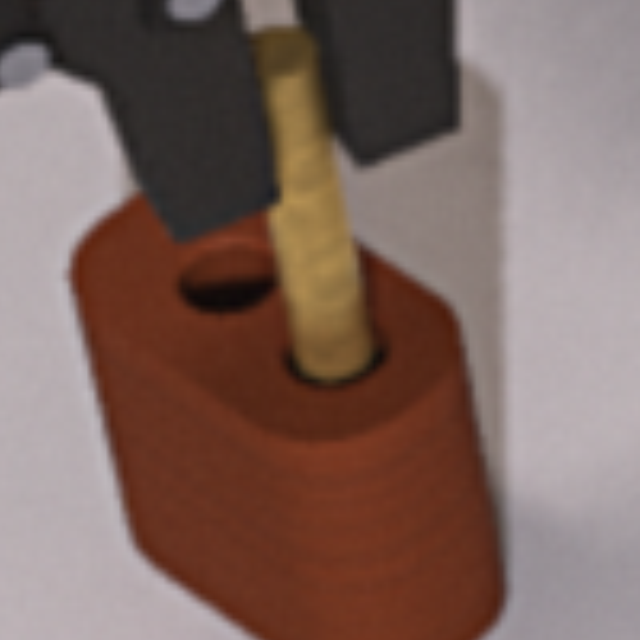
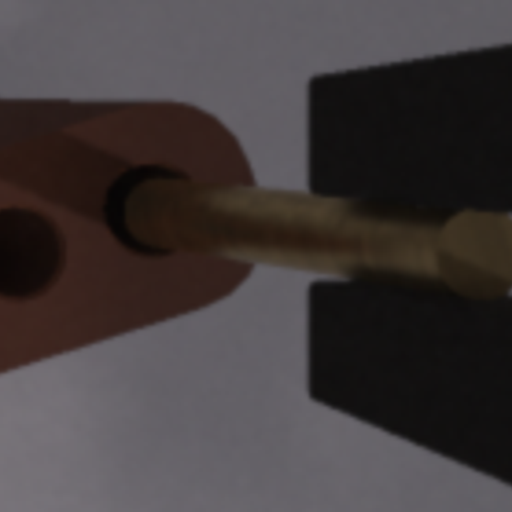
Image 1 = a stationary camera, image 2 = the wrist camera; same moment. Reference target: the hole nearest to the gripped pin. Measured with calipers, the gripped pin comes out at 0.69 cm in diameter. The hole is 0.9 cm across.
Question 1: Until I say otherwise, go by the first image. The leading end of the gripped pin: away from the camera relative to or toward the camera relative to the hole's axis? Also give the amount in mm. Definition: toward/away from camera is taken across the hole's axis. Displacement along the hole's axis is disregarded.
toward, 0.7 mm
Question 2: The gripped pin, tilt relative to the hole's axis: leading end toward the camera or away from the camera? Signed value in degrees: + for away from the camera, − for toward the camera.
0.0
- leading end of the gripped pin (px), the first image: (334, 351)
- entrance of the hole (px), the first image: (335, 347)
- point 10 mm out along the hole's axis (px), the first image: (319, 268)
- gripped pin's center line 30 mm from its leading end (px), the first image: (286, 108)
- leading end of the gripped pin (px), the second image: (159, 212)
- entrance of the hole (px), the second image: (151, 209)
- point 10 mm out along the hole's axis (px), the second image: (221, 217)
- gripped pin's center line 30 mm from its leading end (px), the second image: (408, 244)
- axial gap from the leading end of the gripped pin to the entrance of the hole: 0.2 mm
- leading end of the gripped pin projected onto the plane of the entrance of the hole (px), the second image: (158, 212)
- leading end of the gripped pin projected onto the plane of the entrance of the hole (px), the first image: (334, 352)
